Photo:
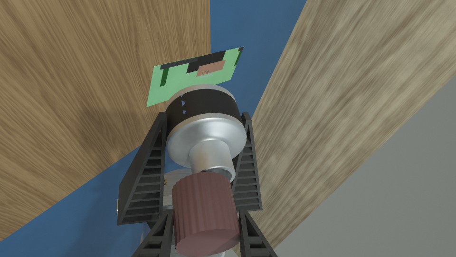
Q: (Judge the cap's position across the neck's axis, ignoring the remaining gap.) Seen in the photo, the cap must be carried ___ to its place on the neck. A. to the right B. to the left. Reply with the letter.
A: A
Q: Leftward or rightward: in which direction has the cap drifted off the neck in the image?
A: Leftward
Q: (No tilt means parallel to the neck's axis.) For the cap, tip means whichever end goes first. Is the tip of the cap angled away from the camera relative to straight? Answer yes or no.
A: yes
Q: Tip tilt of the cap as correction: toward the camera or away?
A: As correction, the tip should be tilted 2° toward the camera.
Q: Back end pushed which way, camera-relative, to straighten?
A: Away from the camera.
